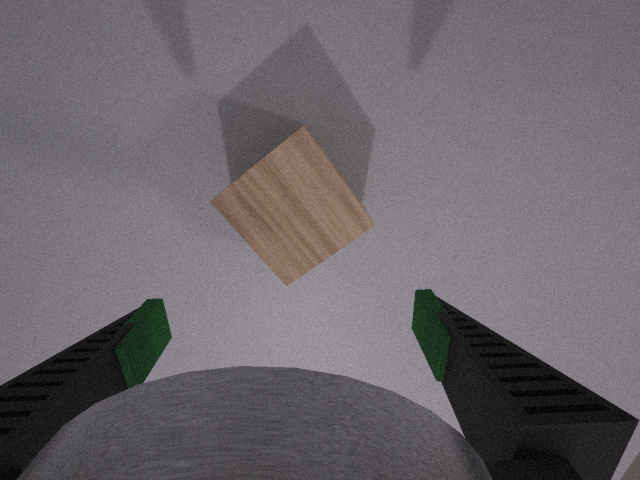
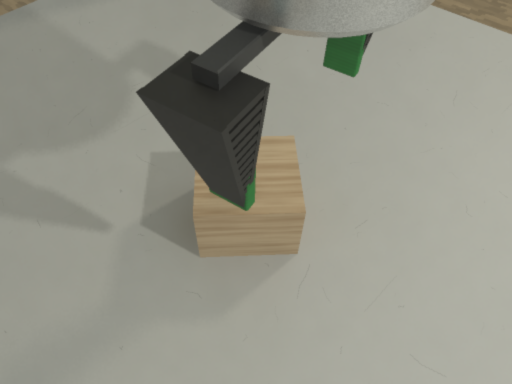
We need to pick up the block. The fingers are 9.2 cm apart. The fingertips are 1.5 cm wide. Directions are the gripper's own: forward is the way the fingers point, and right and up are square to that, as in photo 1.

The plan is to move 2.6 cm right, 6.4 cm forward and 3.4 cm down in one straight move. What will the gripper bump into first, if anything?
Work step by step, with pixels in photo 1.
Path of the gripper's tip: (291, 314) to (343, 297)
Height above the table: 9.3 cm to 2.9 cm
Nothing is in the way.
Answer: Nothing
